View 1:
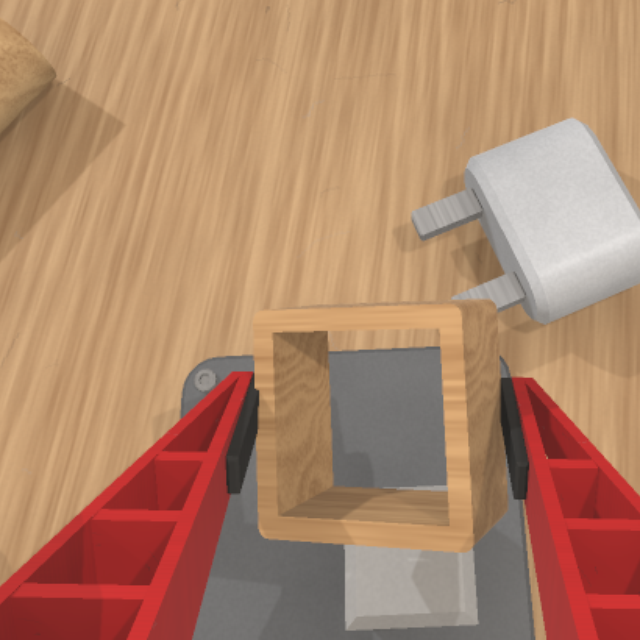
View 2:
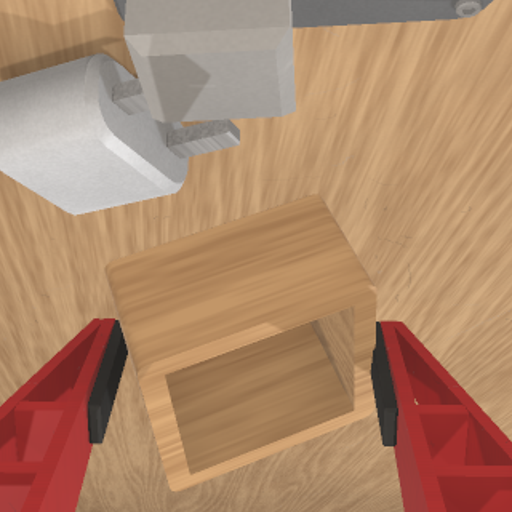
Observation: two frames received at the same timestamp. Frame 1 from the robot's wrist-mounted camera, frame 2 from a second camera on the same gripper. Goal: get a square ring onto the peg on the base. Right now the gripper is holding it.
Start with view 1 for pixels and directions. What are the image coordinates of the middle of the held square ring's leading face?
[404, 404]

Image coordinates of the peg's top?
[408, 554]

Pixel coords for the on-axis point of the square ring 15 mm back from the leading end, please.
[362, 422]

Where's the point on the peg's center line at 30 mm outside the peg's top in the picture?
[403, 548]

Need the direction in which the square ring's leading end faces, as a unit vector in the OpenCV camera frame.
[0.36, 0.09, 0.93]

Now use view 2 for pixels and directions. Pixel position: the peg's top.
[215, 88]

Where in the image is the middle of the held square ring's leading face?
[226, 296]

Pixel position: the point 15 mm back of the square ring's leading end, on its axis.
[263, 382]

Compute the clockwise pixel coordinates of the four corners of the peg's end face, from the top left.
[141, 56], [275, 49], [282, 116], [163, 122]

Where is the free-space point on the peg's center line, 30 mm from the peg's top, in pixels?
[214, 303]

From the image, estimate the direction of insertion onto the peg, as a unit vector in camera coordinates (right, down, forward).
[-0.02, -0.86, 0.50]

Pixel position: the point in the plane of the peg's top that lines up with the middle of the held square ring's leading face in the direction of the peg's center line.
[226, 155]

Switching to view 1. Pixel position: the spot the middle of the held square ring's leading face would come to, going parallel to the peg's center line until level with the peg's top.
[407, 428]

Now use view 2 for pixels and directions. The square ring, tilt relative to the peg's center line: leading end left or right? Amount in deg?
Left, 18.7°

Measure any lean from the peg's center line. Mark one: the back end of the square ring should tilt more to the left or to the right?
left

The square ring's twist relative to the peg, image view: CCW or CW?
CW

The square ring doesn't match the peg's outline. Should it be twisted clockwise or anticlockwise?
anticlockwise

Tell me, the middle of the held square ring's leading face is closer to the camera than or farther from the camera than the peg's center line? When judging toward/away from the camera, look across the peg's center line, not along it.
Farther

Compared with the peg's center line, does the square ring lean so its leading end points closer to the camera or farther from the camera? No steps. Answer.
Farther

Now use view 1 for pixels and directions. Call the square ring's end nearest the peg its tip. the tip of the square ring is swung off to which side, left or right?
right

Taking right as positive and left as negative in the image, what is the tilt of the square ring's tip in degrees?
20.0°
